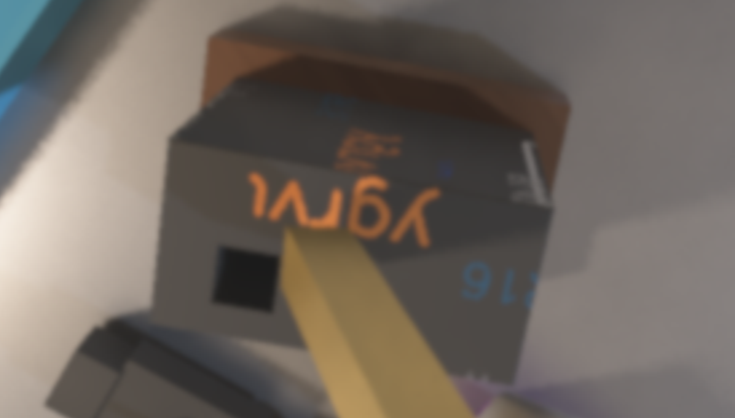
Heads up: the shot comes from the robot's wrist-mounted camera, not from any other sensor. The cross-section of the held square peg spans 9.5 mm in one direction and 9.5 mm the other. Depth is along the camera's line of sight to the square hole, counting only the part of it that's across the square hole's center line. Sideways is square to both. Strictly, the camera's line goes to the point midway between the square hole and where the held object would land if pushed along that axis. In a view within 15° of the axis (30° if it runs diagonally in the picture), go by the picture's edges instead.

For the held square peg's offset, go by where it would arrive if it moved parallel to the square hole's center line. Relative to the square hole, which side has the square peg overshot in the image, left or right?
Right
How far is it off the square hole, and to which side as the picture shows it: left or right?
7.9 mm to the right
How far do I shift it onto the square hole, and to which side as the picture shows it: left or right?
7.9 mm to the left
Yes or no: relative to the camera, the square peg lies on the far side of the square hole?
No
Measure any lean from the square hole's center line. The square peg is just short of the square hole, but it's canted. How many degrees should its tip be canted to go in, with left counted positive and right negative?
-18°
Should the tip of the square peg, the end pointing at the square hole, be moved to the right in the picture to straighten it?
Yes
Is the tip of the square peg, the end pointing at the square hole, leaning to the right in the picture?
No
